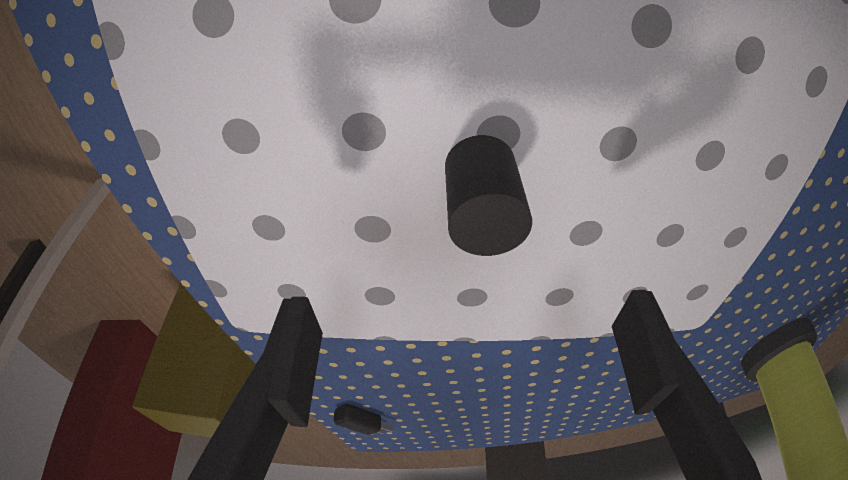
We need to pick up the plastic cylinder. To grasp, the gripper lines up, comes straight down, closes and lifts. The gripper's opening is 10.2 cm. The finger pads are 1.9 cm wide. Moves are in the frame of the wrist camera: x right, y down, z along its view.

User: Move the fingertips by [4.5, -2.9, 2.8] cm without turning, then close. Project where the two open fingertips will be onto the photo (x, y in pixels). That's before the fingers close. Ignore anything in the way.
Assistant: [448, 227] and [677, 226]

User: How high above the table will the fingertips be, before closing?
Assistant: 2.0 cm

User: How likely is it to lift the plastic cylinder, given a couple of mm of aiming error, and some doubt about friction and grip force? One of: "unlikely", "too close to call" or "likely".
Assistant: unlikely

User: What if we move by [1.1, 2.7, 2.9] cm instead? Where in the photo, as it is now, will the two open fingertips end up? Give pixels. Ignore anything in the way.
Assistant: [363, 369] and [607, 360]

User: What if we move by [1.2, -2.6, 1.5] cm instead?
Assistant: [357, 236] and [630, 233]

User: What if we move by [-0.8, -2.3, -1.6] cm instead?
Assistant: [274, 244] and [623, 239]
